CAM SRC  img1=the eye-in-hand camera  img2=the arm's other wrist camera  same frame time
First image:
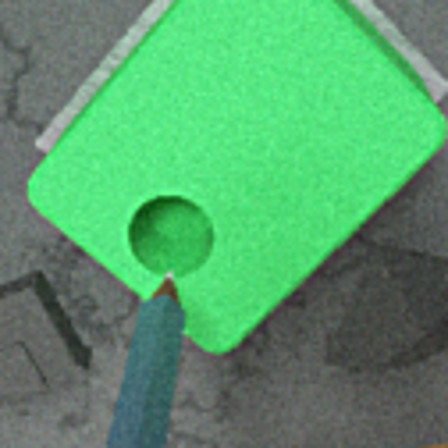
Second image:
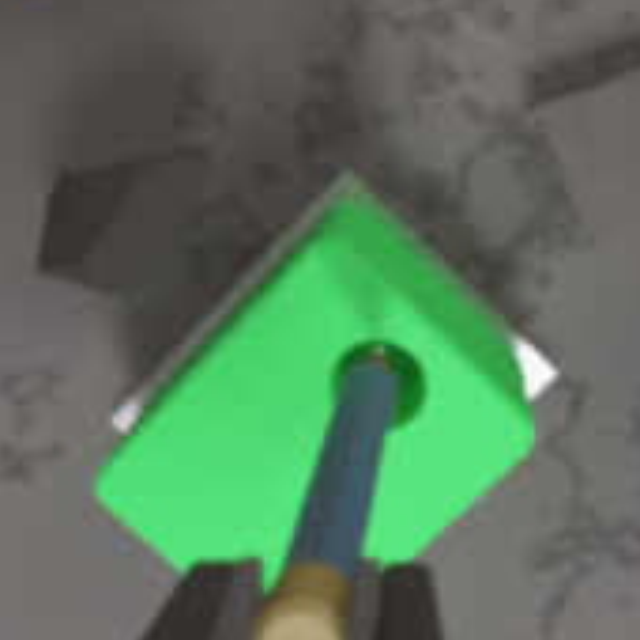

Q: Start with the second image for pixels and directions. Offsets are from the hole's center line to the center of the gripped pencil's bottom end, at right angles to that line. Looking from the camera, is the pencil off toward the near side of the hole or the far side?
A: Near side
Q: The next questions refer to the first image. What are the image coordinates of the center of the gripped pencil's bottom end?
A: (170, 274)
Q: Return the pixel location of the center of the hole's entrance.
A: (171, 237)
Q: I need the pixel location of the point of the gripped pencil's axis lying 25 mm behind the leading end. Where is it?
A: (158, 333)
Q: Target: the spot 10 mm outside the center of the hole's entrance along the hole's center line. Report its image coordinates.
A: (165, 256)
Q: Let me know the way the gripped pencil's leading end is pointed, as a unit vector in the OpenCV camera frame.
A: [0.00, -0.51, 0.86]
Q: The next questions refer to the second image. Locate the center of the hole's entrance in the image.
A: (378, 386)
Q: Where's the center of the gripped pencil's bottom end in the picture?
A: (378, 351)
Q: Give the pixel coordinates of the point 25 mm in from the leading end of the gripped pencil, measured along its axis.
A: (365, 400)
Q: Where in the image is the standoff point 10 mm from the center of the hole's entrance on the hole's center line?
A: (373, 407)
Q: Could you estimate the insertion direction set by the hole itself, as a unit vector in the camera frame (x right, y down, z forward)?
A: [0.04, -0.44, 0.90]
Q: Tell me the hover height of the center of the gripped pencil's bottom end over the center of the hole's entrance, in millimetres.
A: 2.0
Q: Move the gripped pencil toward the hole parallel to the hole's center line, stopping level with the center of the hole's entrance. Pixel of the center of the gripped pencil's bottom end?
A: (379, 348)
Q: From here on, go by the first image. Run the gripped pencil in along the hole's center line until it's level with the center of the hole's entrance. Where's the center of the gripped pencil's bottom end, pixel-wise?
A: (171, 270)
